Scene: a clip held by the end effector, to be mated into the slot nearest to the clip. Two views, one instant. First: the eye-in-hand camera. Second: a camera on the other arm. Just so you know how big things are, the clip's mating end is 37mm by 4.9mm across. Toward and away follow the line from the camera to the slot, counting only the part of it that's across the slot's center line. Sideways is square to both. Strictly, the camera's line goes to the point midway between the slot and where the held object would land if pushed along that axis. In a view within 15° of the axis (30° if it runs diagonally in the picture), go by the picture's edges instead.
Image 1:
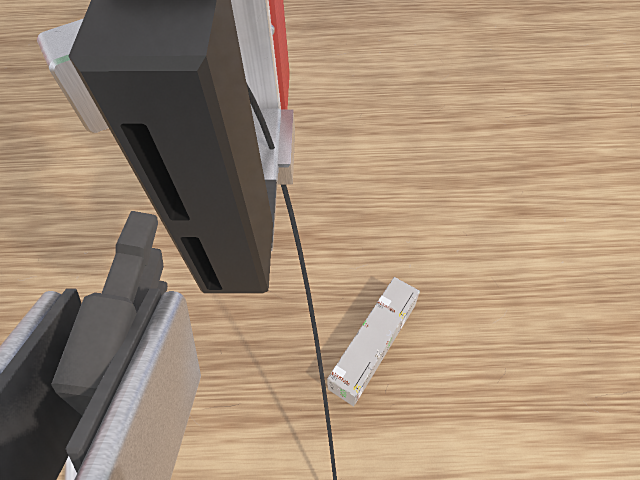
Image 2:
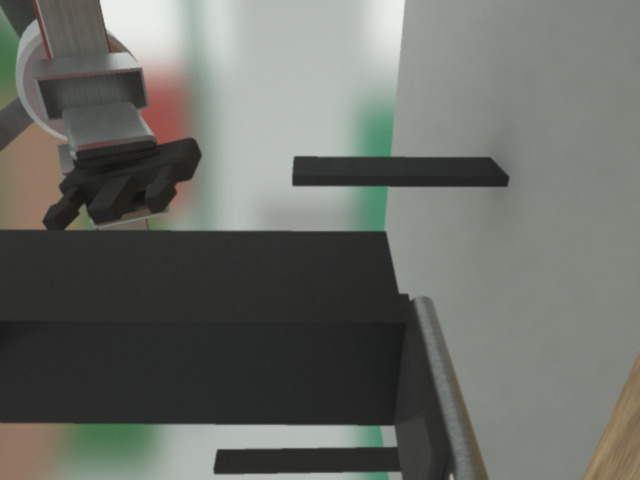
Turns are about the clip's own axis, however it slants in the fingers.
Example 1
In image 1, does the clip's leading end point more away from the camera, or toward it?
Away

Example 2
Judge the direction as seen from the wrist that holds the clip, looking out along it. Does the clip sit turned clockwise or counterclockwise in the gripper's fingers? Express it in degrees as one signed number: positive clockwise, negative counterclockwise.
13

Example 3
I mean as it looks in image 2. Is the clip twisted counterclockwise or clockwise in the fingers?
Counterclockwise
